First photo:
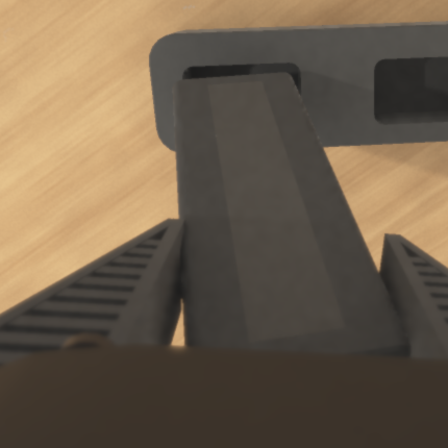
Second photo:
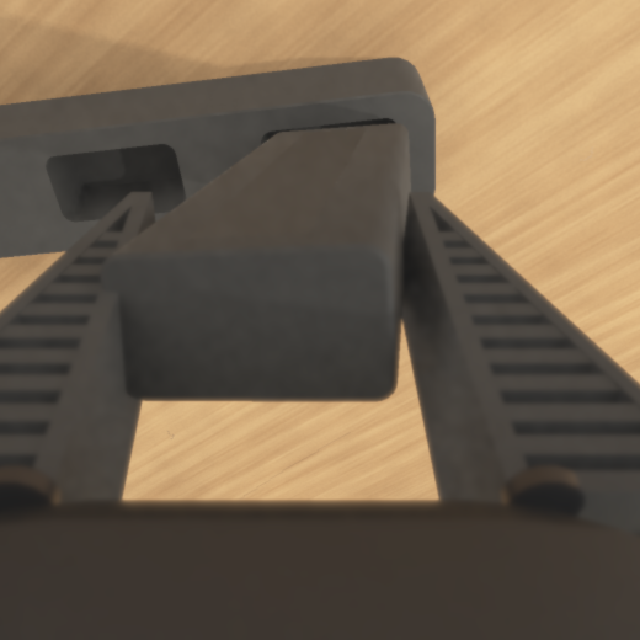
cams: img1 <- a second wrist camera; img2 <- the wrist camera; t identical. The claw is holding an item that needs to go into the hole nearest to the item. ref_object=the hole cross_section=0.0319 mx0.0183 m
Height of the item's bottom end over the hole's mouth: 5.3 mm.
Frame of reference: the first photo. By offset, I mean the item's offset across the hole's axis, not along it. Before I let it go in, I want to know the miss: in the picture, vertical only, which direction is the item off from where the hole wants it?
Down

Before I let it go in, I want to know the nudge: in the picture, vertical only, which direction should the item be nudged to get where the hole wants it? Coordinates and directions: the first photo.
Up

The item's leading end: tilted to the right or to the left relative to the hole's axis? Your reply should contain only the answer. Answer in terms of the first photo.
left

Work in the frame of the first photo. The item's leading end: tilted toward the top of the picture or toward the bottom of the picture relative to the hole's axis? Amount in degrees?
up, 16.9°

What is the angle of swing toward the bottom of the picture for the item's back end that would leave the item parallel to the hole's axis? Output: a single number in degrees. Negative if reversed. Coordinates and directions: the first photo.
-16.9
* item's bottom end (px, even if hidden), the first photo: (235, 105)
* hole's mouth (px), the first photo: (243, 98)
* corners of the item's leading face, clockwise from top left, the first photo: (173, 81), (290, 72), (291, 128), (181, 138)
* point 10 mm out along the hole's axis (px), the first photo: (241, 104)
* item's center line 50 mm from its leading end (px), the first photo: (261, 217)
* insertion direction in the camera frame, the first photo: [-0.09, -0.29, 0.95]
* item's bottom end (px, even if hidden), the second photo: (341, 166)
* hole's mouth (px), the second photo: (331, 160)
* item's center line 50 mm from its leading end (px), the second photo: (308, 221)
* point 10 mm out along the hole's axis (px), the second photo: (333, 180)
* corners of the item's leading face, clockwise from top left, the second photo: (273, 134), (405, 124), (409, 197), (280, 204)
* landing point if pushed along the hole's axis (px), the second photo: (339, 155)
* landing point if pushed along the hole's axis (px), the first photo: (236, 102)

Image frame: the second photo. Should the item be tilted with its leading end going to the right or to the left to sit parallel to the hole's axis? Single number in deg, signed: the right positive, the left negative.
-7.5

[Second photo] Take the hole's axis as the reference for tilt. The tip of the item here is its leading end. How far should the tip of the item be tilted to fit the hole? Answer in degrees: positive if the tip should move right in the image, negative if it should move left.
-7.5°

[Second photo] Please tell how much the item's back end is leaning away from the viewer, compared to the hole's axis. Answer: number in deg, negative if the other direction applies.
-17.4
